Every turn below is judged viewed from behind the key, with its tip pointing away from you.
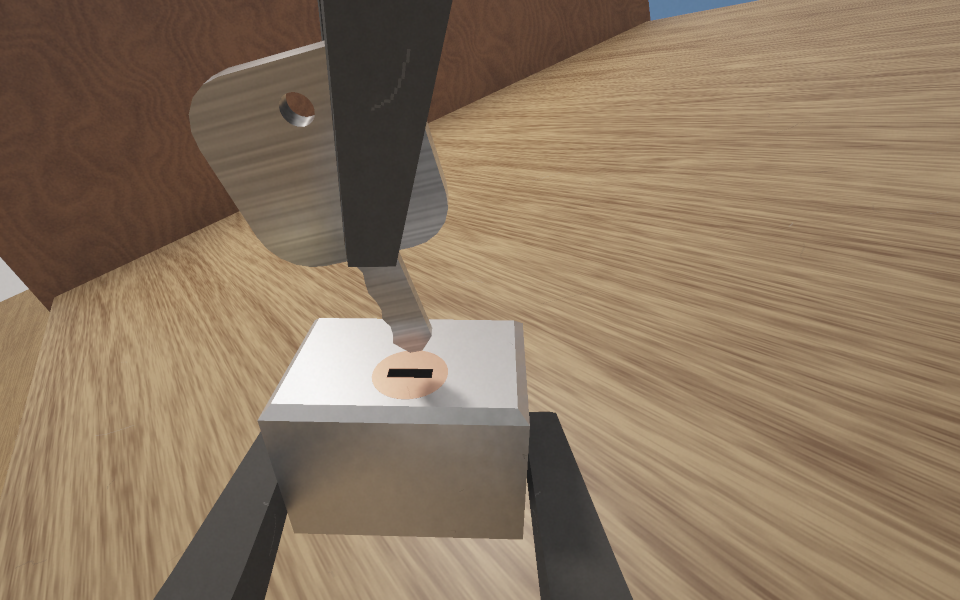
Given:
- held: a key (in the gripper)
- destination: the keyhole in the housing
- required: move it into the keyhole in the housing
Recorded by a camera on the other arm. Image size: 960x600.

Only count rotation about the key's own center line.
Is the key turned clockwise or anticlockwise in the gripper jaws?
clockwise

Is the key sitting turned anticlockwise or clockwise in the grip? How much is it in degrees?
16° clockwise
